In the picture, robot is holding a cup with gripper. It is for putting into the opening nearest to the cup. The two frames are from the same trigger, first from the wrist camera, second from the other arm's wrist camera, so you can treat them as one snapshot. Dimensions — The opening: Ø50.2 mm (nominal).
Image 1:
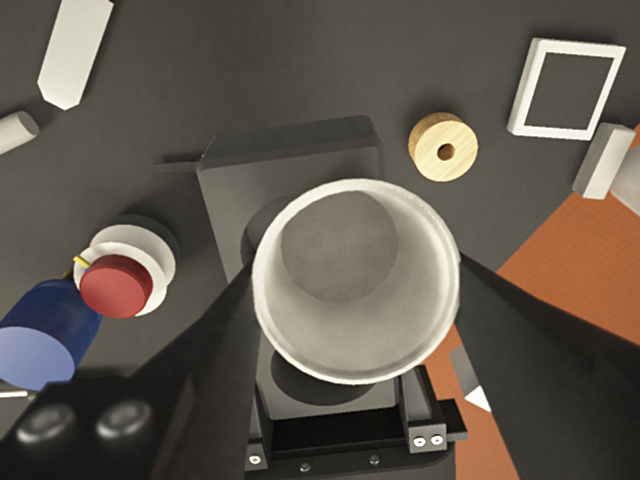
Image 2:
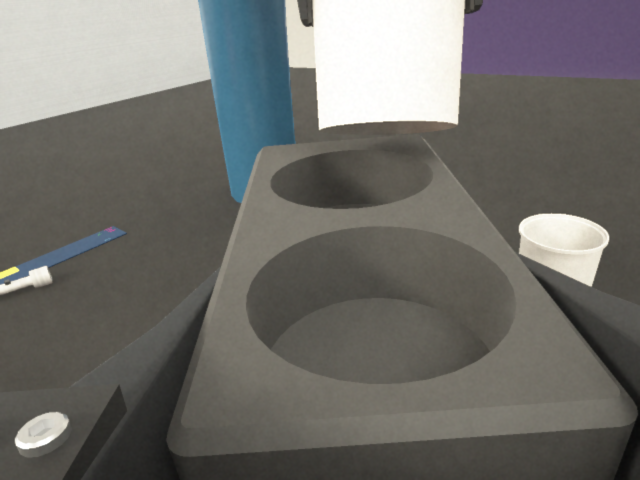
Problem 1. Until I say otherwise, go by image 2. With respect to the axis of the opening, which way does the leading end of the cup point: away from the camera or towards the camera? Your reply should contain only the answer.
towards
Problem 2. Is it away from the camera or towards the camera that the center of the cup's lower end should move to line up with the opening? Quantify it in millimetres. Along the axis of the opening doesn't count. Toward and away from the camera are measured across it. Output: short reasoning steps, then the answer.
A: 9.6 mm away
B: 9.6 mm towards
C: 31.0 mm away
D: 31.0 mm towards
Image 2: leading end at [387, 128], opening at [350, 174]
Image 1: leading end at [339, 245], opening at [306, 253]
Let g be the gap along the axis, d the offset away from image 2's camera, and s the offset to the right in image 2
s ≈ 11.8 mm
In image 2 it looks 13.7 mm out along the axis: 0.94 g + 0.35 d - 0.02 s = 13.7
In image 1 it looks -2.5 mm out along the axis: 0.53 g - 0.85 d - 0.03 s = -2.5
Solving: g = 11.3 mm, d = 9.6 mm
Answer: B
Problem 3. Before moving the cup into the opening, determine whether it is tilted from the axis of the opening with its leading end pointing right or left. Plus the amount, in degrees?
1° left
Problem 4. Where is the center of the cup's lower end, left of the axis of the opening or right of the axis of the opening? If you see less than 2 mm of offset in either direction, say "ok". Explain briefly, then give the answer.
Leading end at [387, 128], opening at [350, 174]
Gap along the axis ≈ 11.3 mm
Pushed straight in, it lands at [387, 163]
Its miss has a component of 37.1 px right
Scale that way ≈ 3.15 px/mm
Offset = 37.1 / 3.15 = 11.8 mm
Answer: right
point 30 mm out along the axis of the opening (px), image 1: [306, 301]
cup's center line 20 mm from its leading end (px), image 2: [387, 62]
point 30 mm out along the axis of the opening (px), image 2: [345, 73]
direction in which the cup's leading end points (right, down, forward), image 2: [0.02, 0.99, 0.14]
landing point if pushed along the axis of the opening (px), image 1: [337, 230]
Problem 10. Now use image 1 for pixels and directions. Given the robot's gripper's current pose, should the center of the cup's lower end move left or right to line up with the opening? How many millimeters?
12.1 mm left
